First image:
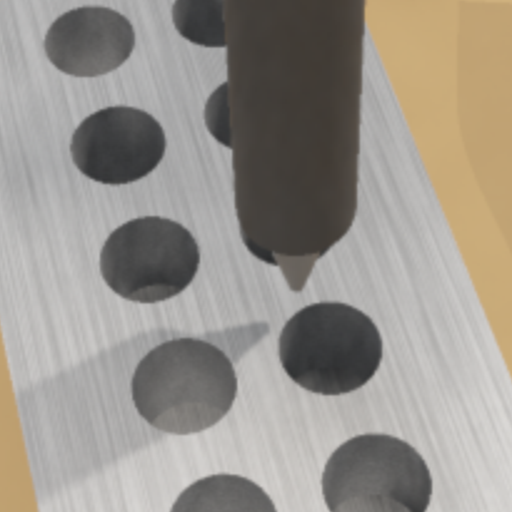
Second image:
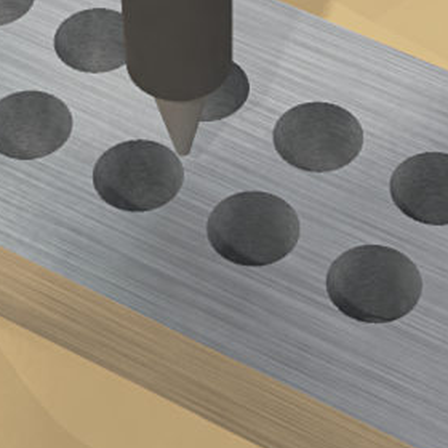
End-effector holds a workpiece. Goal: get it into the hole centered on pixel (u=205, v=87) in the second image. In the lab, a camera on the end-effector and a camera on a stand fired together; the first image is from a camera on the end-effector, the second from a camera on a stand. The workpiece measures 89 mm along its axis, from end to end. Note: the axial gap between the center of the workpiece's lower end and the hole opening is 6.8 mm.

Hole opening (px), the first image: (184, 385)
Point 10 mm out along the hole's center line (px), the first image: (179, 348)
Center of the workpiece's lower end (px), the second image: (183, 150)
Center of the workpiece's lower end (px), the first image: (296, 285)
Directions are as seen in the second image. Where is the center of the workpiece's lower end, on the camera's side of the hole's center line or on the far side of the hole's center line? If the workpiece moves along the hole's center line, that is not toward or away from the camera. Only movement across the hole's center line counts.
Camera's side
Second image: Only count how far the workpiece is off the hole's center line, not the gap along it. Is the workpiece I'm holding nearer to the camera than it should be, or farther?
It's nearer than it should be.
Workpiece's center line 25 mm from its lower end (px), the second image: (178, 33)
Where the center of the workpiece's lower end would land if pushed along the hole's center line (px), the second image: (184, 179)
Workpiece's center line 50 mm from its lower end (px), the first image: (294, 49)
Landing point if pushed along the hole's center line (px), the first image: (296, 311)
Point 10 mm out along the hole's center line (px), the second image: (204, 43)
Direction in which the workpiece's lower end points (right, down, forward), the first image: [0.02, 0.63, 0.78]
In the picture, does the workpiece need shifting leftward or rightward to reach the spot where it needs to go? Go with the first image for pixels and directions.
It needs shifting leftward.
